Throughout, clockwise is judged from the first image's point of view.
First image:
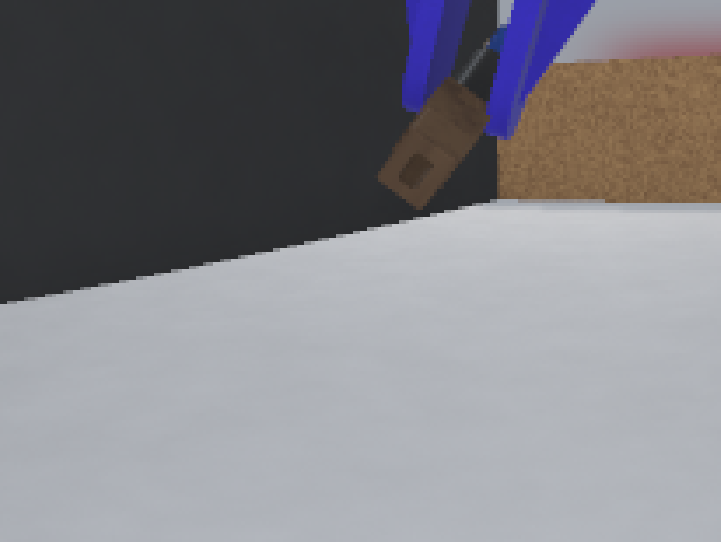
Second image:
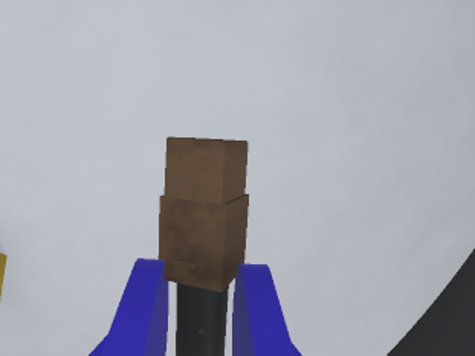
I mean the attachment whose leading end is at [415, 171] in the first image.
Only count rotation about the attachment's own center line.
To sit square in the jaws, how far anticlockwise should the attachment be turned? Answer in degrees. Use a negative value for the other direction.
22
